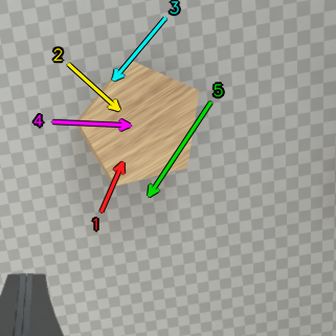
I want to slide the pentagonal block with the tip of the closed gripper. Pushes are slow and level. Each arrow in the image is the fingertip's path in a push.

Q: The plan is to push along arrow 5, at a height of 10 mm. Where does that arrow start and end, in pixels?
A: From (210, 102) to (149, 195)

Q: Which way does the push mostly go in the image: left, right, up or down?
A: down

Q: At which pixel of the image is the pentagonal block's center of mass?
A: (135, 126)

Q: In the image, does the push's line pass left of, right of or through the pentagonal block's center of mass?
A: Right of it

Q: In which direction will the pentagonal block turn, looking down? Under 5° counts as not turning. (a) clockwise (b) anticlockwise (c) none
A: a
